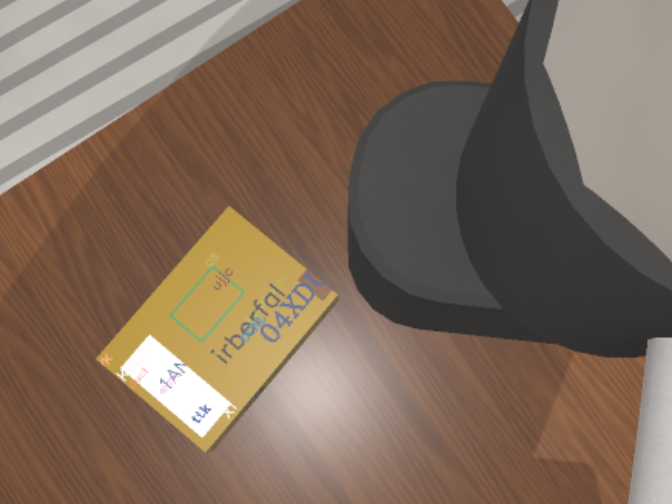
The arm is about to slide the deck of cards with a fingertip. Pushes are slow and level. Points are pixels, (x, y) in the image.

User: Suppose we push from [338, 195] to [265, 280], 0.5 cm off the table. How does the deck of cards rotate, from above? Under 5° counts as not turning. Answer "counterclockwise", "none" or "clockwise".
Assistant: none
